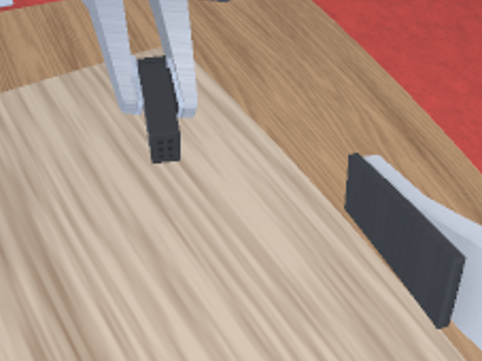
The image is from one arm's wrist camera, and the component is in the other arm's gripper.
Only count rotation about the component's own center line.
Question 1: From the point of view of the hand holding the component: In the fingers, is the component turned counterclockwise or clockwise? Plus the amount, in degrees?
14° clockwise
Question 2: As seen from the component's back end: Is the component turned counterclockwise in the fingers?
no
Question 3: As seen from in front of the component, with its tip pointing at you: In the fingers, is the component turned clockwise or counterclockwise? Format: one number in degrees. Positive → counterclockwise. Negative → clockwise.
14
